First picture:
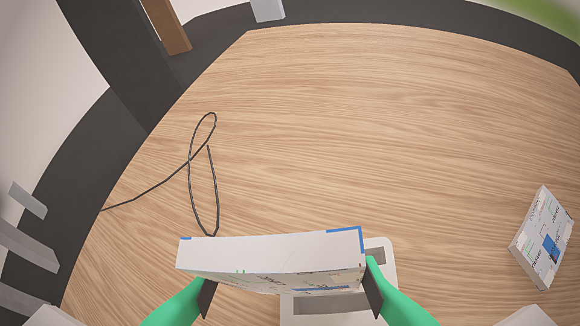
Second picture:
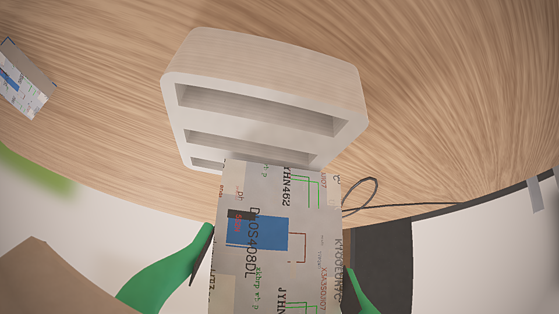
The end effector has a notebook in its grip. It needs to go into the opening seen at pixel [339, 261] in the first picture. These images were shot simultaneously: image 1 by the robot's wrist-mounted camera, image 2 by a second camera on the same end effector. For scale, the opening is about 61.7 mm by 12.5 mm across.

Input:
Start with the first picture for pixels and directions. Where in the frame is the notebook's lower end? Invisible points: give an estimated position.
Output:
(309, 285)

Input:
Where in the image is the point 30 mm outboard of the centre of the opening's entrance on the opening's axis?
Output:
(337, 250)

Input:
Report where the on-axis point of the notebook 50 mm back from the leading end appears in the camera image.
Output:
(289, 273)

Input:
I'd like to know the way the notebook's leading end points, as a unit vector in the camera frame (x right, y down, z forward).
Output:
[0.26, 0.58, 0.77]

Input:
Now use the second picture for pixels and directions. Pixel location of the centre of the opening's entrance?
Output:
(243, 171)

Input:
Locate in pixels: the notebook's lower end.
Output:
(282, 171)

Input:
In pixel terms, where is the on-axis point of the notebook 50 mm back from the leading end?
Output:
(278, 270)

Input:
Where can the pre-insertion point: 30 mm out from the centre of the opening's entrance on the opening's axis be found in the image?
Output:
(235, 222)

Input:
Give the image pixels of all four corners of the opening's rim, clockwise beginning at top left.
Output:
(190, 156), (297, 176), (291, 183), (192, 165)

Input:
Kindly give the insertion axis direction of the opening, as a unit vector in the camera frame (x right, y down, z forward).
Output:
[0.08, -0.89, 0.45]

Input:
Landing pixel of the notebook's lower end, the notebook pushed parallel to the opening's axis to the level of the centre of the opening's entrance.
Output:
(283, 167)

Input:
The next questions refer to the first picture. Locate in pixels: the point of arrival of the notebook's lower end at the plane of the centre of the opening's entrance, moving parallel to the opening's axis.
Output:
(310, 285)

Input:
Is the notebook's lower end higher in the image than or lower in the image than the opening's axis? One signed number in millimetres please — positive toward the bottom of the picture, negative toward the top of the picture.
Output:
15.0

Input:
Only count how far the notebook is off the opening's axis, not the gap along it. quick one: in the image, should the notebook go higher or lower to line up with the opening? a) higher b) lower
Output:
a

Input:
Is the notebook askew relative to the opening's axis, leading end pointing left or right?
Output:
right

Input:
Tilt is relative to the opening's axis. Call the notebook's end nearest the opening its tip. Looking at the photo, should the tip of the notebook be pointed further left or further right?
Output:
It should be pointed further left.
